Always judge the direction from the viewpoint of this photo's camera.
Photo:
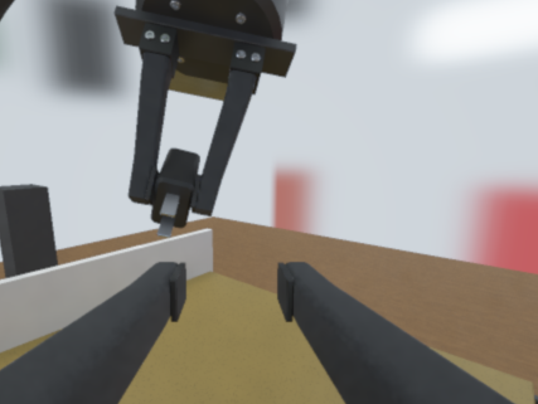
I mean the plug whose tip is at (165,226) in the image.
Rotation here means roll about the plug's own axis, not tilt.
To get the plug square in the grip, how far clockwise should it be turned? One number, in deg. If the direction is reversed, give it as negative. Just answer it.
-5
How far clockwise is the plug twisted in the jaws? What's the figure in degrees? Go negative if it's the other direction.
+5
